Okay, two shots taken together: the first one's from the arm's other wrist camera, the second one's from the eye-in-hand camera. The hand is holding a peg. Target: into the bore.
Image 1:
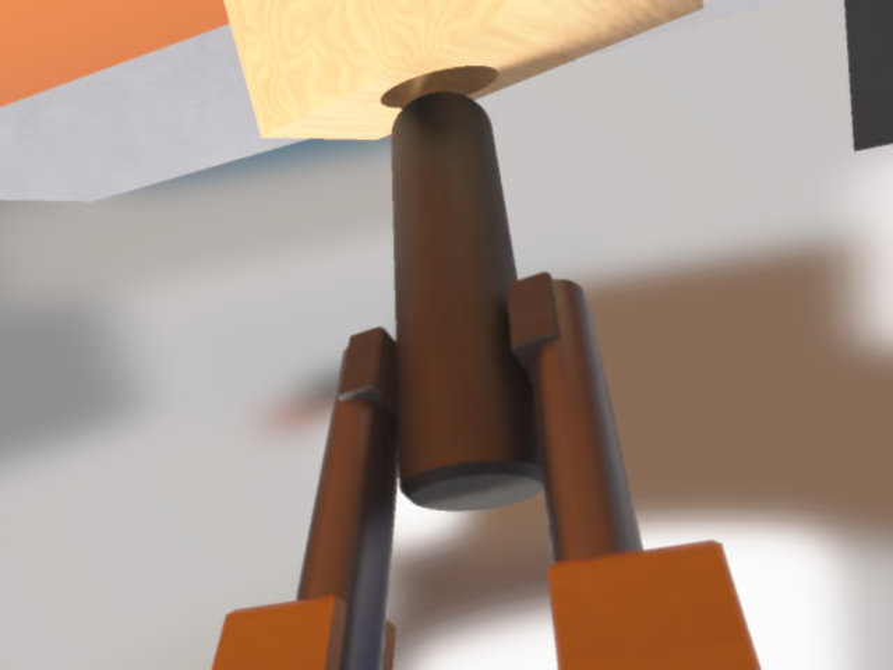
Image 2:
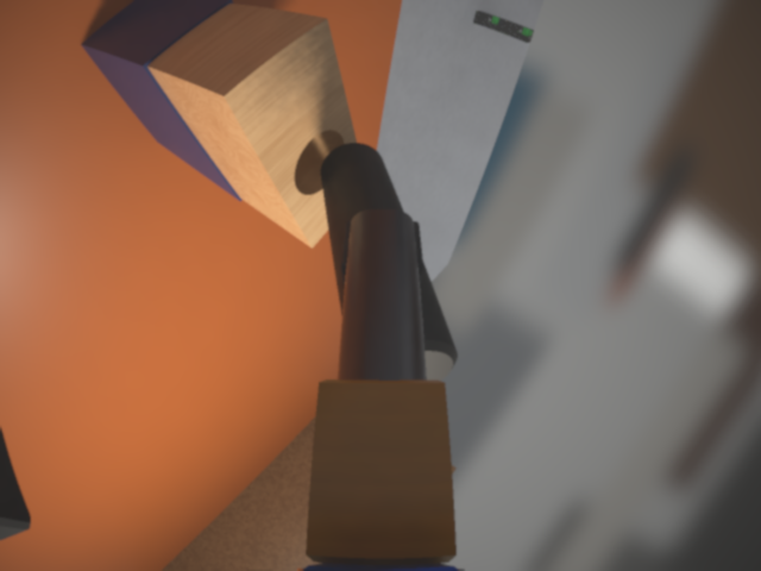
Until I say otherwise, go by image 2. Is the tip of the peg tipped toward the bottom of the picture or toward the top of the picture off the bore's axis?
Up
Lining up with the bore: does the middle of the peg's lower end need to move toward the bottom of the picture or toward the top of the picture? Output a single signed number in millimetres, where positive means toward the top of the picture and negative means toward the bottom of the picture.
-4.7
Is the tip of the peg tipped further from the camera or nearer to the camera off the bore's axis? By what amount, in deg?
Further, 36°
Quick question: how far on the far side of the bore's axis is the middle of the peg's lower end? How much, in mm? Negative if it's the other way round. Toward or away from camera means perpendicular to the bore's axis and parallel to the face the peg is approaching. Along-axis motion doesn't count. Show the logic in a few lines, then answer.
Image 2: tip at [352, 168], bore at [320, 163]
Image 1: tip at [441, 133], bore at [439, 88]
Let g be the gap along the axis, d the offset away from image 2's camera, and s the offset downward in image 2
s ≈ -4.7 mm
In image 2 it looks 14.5 mm out along the axis: 0.82 g + 0.57 d + 0.01 s = 14.5
In image 1 it looks -2.0 mm across the axis (right is positive): -0.49 d - 0.87 s = -2.0
Solving: g = 9.1 mm, d = 12.4 mm
=> +12.4
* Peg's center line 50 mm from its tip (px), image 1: [454, 263]
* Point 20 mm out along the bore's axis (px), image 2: [353, 181]
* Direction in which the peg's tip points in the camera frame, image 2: [-0.19, -0.74, 0.64]
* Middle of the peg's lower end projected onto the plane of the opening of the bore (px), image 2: [337, 161]
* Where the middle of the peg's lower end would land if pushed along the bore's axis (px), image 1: [435, 101]
